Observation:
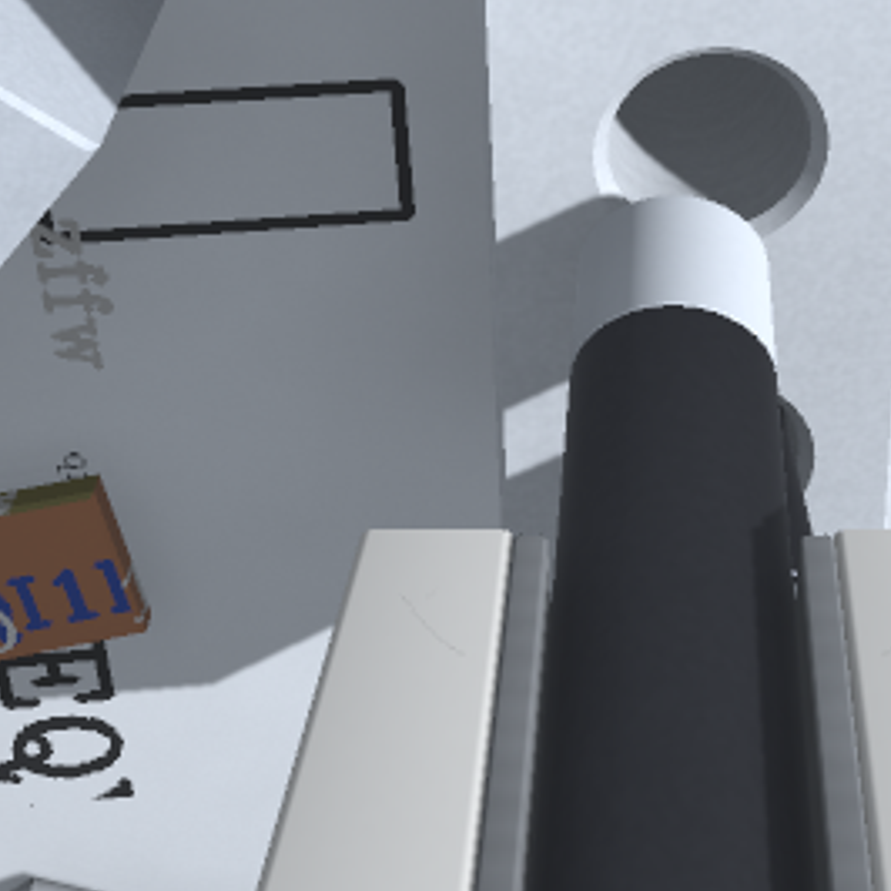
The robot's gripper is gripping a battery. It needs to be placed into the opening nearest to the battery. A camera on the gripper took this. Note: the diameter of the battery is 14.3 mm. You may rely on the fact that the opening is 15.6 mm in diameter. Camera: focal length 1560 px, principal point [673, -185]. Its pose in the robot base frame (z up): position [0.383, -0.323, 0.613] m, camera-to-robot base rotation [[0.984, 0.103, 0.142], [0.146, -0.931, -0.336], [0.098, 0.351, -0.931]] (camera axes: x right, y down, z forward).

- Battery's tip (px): [673, 267]
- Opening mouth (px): [711, 152]
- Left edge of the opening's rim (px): [609, 171]
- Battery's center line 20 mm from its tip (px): [673, 484]
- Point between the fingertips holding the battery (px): [673, 622]
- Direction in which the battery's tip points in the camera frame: [0.00, -0.43, 0.90]
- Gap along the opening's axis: 2.2 mm
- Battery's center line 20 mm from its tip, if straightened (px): [704, 463]
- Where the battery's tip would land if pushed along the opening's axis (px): [670, 249]

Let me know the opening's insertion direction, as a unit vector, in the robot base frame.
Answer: [0.00, 0.00, -1.00]

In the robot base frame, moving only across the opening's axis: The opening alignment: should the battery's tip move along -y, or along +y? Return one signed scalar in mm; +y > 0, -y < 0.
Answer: 8.9

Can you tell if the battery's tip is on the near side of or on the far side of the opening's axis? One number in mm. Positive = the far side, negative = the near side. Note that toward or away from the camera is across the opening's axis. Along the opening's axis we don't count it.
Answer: 7.9

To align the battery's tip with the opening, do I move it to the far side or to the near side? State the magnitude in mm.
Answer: 7.9 mm to the near side

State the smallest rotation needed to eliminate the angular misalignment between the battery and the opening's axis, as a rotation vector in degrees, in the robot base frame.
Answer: [-6, 5, 0]

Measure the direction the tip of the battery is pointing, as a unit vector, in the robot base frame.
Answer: [0.08, 0.10, -0.99]

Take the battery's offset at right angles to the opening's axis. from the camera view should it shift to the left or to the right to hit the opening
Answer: to the right

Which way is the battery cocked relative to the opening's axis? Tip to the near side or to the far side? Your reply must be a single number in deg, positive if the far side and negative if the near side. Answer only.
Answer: -4

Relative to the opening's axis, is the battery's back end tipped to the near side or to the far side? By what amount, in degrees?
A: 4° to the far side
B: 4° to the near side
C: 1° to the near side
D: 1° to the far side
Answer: A

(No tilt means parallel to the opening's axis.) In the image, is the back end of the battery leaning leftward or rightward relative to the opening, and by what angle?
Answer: Leftward, 6°

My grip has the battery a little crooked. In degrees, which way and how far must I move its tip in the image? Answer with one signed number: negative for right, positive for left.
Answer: 6°
